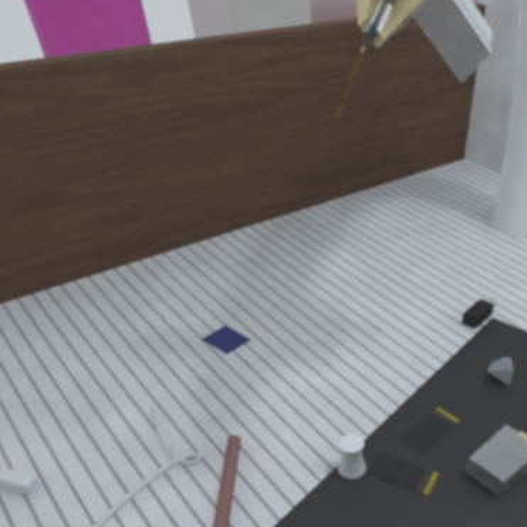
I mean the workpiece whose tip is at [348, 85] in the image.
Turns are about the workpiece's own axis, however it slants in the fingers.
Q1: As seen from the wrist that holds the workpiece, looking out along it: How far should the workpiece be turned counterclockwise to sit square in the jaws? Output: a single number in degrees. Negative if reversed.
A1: 17
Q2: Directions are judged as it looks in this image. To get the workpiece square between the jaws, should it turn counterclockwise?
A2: no
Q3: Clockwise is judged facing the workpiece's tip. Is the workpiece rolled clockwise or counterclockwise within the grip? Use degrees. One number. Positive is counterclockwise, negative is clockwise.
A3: 17
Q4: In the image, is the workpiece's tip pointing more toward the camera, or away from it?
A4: toward
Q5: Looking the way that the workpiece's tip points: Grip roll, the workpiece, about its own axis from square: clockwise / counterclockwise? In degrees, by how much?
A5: 17° clockwise
